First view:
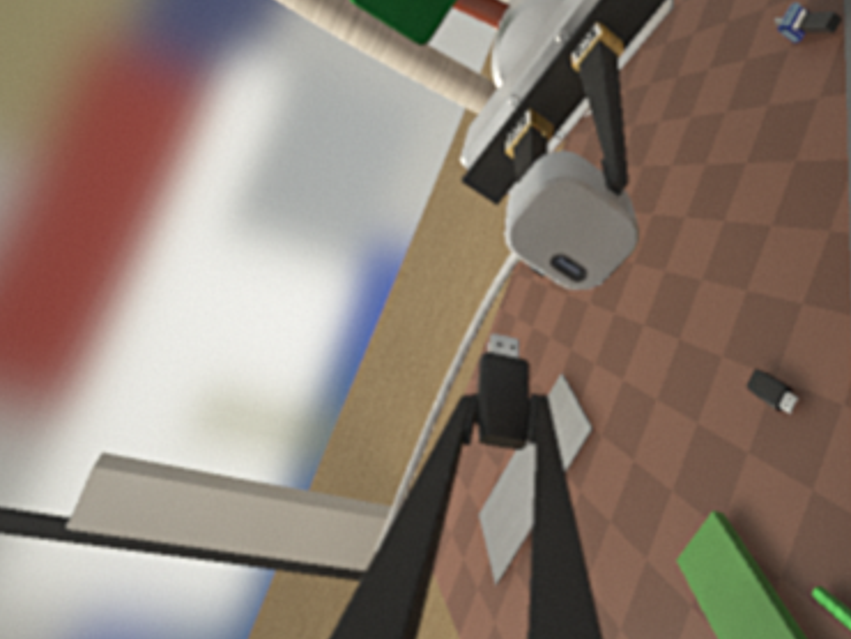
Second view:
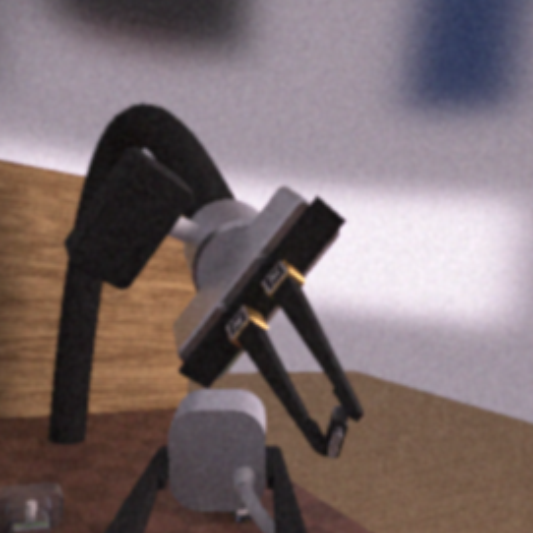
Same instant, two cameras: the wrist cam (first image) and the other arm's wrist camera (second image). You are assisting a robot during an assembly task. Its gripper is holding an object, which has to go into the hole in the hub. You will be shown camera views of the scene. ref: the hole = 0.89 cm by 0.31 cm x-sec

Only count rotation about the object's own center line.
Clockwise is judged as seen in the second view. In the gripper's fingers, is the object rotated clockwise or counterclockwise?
counterclockwise

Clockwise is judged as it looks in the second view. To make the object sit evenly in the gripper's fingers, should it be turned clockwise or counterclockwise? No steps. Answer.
clockwise
